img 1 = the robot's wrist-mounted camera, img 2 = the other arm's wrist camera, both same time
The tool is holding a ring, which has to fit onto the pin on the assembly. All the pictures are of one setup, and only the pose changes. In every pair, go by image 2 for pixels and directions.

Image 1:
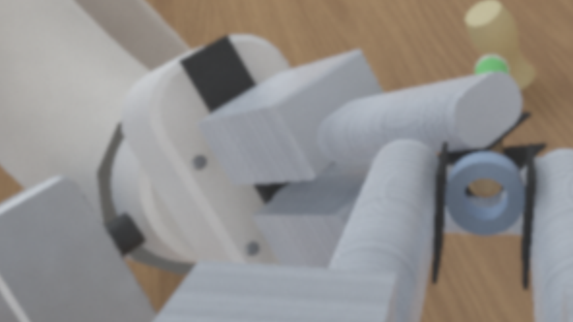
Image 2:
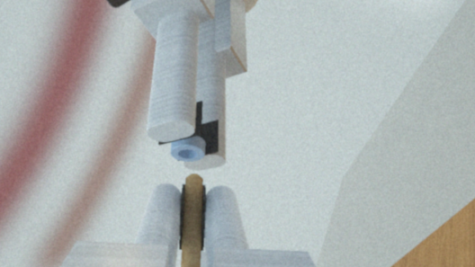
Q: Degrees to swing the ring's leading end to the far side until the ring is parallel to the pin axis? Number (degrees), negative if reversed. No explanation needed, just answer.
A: 0
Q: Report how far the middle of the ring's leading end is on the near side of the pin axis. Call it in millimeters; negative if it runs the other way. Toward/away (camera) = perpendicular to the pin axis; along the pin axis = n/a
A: -2.1
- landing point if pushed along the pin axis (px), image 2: (186, 177)

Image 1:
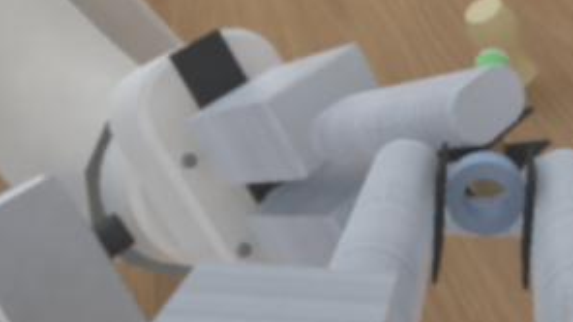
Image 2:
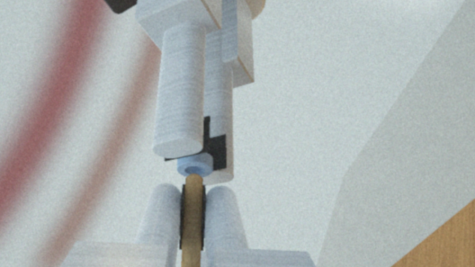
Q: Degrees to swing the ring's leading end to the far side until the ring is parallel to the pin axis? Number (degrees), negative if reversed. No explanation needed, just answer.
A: 0
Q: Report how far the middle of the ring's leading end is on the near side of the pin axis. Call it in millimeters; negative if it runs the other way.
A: 0.0
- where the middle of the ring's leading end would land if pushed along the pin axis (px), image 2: (194, 175)

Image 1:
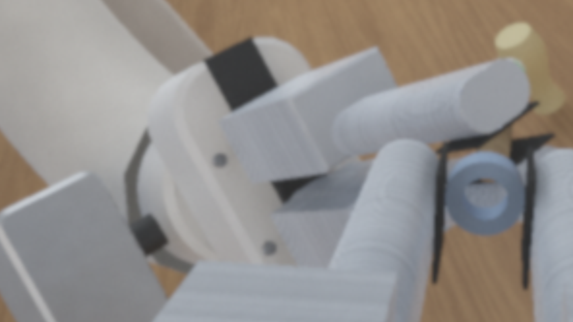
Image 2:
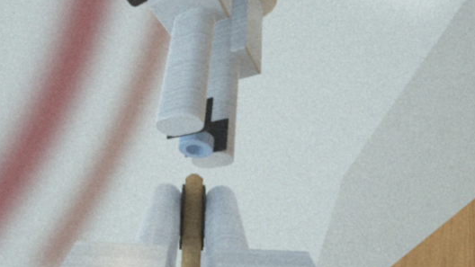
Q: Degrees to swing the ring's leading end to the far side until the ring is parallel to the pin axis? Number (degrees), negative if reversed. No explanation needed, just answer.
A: 1
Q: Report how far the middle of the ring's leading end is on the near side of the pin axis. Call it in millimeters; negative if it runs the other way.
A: -0.1
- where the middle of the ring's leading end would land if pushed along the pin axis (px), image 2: (194, 175)

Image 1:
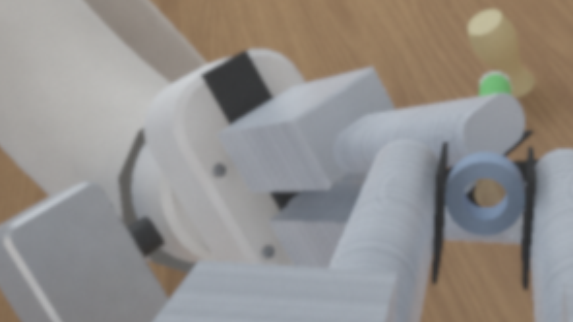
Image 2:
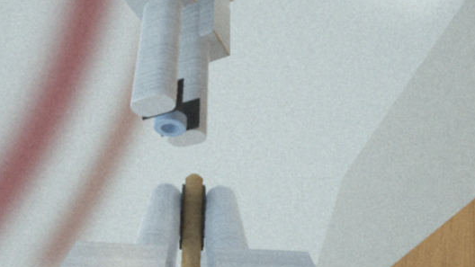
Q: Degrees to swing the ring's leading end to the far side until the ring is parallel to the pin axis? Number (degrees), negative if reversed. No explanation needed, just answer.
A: 0
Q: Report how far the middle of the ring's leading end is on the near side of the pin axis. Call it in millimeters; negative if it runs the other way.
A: -5.7
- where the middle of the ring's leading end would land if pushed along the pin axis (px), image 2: (165, 179)

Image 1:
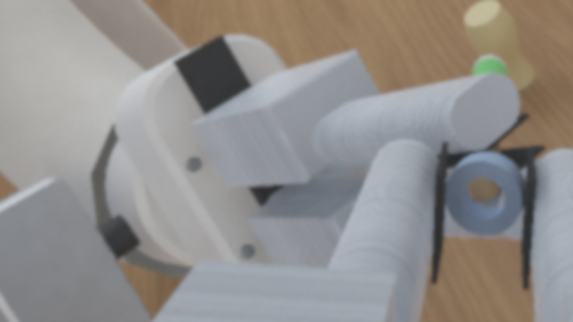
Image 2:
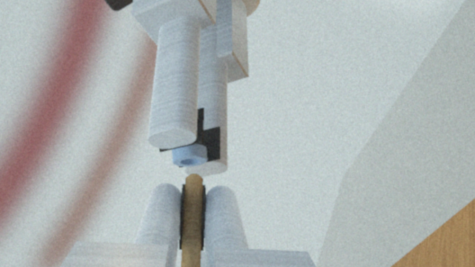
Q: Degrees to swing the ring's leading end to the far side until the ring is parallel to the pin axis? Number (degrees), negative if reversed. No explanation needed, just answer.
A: -10
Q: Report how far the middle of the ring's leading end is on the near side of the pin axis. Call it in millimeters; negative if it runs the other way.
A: -2.9
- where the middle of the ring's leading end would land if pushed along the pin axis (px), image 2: (189, 178)
